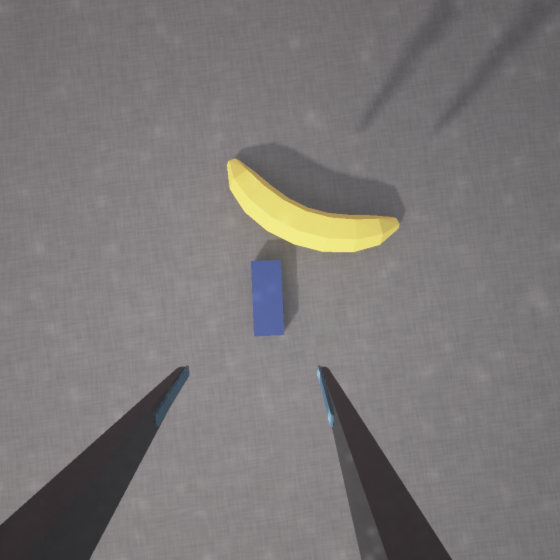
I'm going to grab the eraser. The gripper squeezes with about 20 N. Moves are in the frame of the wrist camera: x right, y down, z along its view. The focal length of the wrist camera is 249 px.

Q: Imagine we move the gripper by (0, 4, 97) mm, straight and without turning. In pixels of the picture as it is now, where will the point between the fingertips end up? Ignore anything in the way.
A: (267, 329)

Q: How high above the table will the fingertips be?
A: -7 mm

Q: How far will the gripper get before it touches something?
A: About 91 mm

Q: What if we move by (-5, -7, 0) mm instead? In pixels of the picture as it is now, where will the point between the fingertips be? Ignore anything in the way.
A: (241, 350)

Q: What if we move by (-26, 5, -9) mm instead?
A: (170, 395)

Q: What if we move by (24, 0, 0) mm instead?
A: (318, 370)

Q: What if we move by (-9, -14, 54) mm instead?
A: (248, 312)

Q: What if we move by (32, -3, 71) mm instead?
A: (314, 325)

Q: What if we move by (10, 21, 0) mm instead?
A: (280, 428)

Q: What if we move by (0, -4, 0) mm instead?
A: (253, 358)

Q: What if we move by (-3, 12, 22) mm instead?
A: (252, 379)
